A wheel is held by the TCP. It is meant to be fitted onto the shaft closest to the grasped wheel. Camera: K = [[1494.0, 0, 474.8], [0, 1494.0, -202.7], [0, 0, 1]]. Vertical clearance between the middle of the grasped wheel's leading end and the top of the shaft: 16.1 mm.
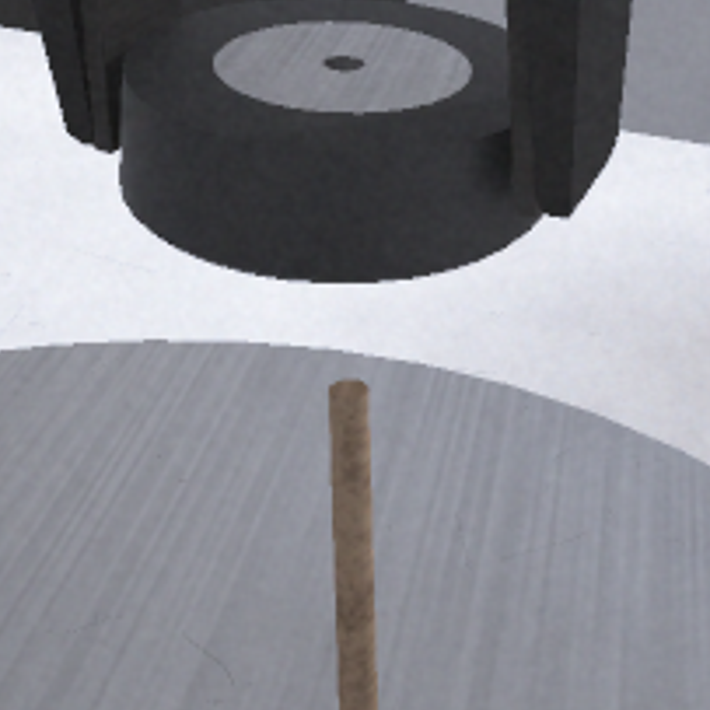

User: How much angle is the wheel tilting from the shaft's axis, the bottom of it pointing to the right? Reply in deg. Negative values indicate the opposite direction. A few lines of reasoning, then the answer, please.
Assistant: Bottom at (337, 182)
10 mm back along its center line: (342, 81)
If it were straight, that would be at (334, 80)
The difference has a component of 8.2 px to the right
At about 10.86 px/mm, that's 8.2 / 10.86 = 0.8 mm
Its upper end leans asin(0.8 / 10) = 5° that way, so its bottom points to the left
So: -5
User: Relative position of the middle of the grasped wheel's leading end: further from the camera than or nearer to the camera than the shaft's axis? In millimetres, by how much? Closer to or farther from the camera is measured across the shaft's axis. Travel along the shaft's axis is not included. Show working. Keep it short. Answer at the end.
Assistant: Bottom at (337, 182), shaft at (348, 389)
Gap along the axis ≈ 16.1 mm
Pushed straight on, it lands at (342, 343)
Its miss has a component of 46.2 px further from the camera
Scale that way ≈ 5.57 px/mm
Offset = 46.2 / 5.57 = 8.3 mm
So: 8.3 mm further
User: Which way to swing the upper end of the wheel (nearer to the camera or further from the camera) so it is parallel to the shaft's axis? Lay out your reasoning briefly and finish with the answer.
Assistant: If it were straight, the wheel would be seen about 68° from end-on
It's seen about 65° from end-on
Its upper end leans 68 - 65 = 3° nearer to the camera, so its bottom points further from the camera
So: further
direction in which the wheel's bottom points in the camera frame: [-0.06, 0.98, 0.17]
